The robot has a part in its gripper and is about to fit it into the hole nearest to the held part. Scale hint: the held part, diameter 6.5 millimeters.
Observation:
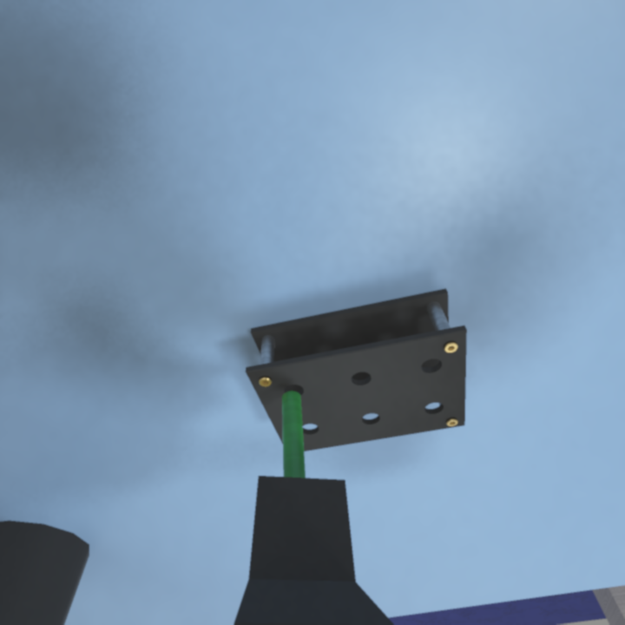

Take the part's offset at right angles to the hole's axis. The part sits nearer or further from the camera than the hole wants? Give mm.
Nearer, 2.4 mm.
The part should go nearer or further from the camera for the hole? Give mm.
Further, 2.4 mm.
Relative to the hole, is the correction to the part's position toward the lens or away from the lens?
Away from the lens
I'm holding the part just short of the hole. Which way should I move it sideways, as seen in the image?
Right.
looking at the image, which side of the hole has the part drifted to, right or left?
left
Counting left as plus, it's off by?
0.9 mm
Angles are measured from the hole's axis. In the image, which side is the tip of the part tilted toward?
Left
